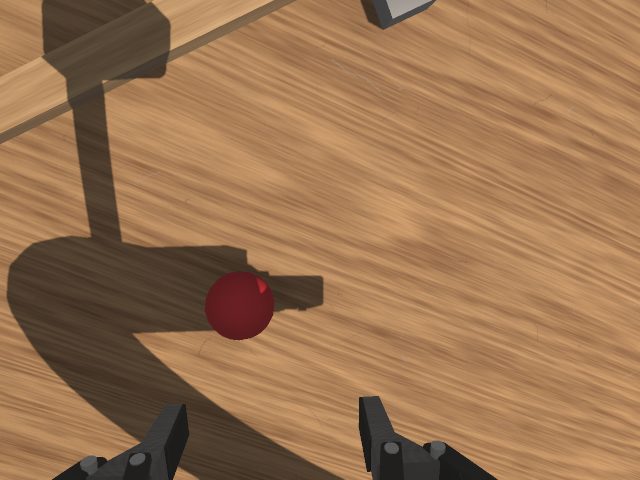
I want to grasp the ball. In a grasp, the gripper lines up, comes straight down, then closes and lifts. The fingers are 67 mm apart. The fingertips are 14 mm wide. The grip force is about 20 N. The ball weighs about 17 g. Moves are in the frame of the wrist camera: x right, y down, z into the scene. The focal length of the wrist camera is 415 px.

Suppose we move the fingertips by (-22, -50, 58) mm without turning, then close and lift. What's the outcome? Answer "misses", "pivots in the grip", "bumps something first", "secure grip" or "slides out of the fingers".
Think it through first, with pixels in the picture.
Open fingertips: (180, 277) and (307, 274)
Their height above the table: 26 mm
Way in: clear.
The fingers overlap it by 7 mm from their tips.
They meet a corner or a slope.
That's too steep for friction to hold.
Answer: slides out of the fingers

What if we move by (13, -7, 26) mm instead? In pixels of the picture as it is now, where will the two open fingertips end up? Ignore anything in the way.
(235, 378) and (382, 372)

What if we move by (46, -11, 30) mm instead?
(308, 367) and (451, 362)
